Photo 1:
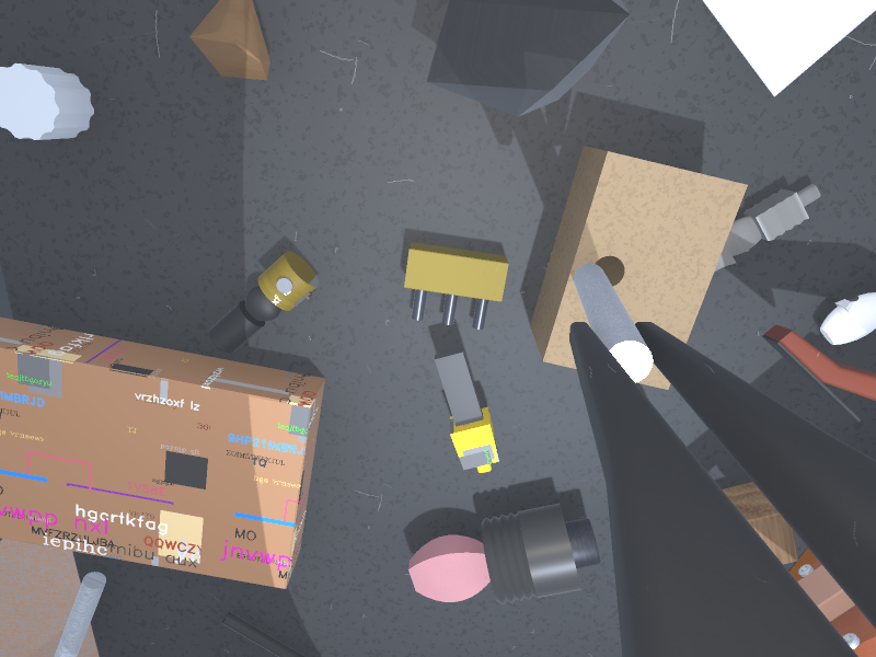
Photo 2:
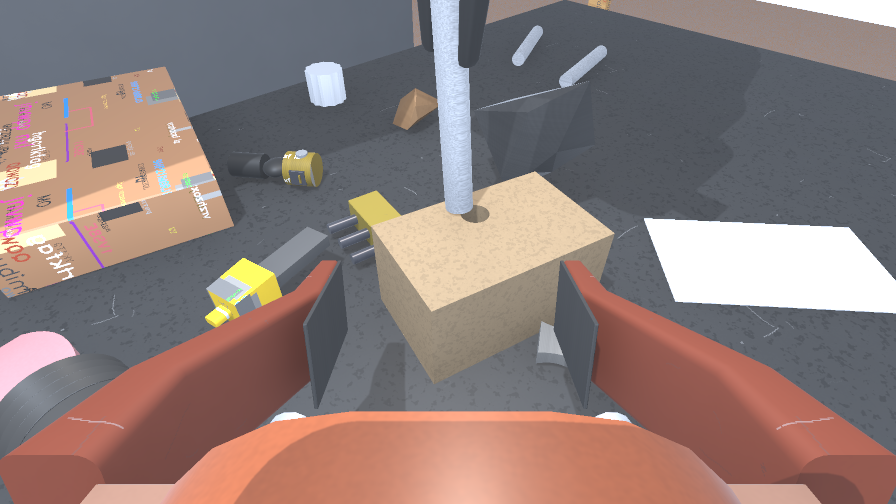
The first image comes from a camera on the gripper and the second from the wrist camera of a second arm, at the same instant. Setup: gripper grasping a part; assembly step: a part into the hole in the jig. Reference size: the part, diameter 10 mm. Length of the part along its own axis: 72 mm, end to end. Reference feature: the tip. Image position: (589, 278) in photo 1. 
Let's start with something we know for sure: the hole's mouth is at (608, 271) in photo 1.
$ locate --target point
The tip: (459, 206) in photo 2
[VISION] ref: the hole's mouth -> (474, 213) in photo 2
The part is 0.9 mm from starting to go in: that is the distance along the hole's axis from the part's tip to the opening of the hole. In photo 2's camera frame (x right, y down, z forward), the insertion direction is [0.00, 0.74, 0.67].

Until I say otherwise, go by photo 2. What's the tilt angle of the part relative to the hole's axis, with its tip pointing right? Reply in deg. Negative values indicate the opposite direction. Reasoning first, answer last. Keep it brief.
Tip at (459, 206)
50 mm back along its center line: (451, 65)
If it were straight, that would be at (462, 69)
The difference has a component of 10.6 px left
At about 3.38 px/mm, that's 10.6 / 3.38 = 3.1 mm
Its back end leans asin(3.1 / 50) = 4° that way, so its tip points right
Answer: 4
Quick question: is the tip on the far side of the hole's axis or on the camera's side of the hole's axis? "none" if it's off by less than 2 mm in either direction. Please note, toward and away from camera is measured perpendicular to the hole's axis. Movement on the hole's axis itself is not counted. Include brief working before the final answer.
Photo 2: tip at (459, 206), hole at (474, 213)
Photo 1: tip at (589, 278), hole at (608, 271)
Let g be the gap along the axis, d the offset away from photo 2's camera, and s the offset to the right in photo 2
s ≈ -5.8 mm
In photo 2 it looks 2.4 mm out along the axis: 0.79 g + 0.61 d + 0.01 s = 2.4
In photo 1 it looks -2.5 mm out along the axis: 0.33 g - 0.94 d + 0.02 s = -2.5
Solving: g = 0.9 mm, d = 2.9 mm
Answer: Far side
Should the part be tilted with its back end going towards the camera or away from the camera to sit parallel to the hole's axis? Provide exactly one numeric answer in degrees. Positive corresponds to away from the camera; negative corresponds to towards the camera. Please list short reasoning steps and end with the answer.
If it were straight, the part would be seen about 53° from end-on
It's seen about 57° from end-on
Its back end leans 57 - 53 = 4° away from the camera, so its tip points towards the camera
Answer: -4
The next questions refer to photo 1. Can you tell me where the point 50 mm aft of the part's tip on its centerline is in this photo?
(612, 328)
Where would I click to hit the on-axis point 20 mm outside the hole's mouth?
(624, 288)
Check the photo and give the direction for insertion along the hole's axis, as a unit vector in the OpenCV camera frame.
[0.04, -0.32, 0.95]
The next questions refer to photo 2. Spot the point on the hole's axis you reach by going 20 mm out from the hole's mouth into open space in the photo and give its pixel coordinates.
(477, 165)
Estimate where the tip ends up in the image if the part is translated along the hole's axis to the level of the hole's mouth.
(459, 208)
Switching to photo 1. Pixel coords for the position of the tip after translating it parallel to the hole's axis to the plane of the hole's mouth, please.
(588, 277)
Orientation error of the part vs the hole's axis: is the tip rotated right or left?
Right
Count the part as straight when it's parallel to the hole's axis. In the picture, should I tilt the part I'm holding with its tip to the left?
Yes
